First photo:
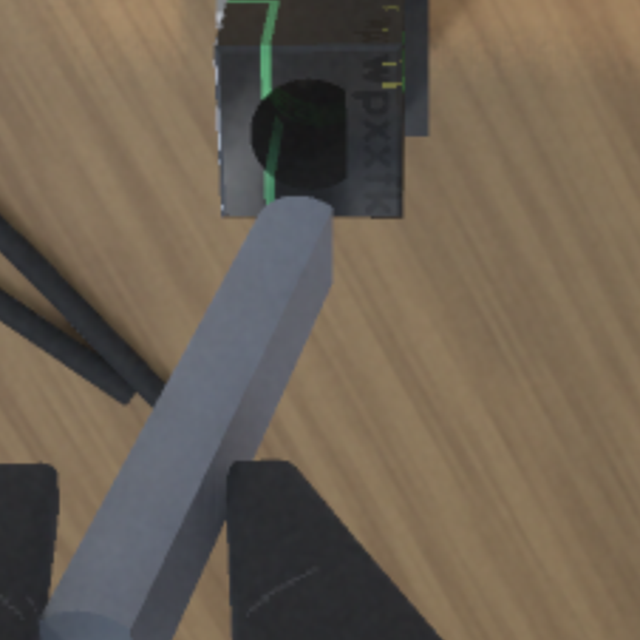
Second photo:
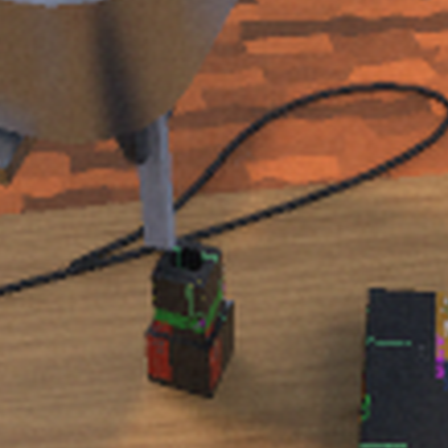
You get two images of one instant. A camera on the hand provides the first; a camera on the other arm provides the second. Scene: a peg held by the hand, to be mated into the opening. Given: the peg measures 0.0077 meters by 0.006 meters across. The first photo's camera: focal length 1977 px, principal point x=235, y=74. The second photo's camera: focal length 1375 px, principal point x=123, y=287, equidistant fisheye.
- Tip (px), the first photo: x=303, y=242
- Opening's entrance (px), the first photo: x=309, y=134
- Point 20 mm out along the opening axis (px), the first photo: x=293, y=251
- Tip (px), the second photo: x=160, y=242
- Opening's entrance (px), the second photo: x=186, y=260
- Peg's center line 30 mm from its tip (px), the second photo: x=151, y=136
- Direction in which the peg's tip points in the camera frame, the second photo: [0.08, 0.80, 0.59]
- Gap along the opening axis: 3.6 mm
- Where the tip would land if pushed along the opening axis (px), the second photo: x=161, y=252
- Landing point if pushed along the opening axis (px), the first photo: x=306, y=221

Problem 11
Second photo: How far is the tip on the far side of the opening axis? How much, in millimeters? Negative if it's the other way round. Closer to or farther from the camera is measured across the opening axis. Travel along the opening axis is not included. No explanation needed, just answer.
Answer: 3.2

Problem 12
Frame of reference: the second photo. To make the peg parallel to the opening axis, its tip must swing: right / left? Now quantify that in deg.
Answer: Left, 0.7°

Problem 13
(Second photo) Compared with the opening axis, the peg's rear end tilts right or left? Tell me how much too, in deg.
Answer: Left, 0.7°

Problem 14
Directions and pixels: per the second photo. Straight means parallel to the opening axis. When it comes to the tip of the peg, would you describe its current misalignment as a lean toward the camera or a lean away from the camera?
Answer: Toward

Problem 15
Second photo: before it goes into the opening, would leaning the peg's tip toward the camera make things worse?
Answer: yes

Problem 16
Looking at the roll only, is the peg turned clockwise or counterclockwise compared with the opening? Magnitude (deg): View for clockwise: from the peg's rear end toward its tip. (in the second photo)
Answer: Clockwise, 2.1°

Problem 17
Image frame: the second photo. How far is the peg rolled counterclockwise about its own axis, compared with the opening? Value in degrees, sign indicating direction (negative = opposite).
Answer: -2.1
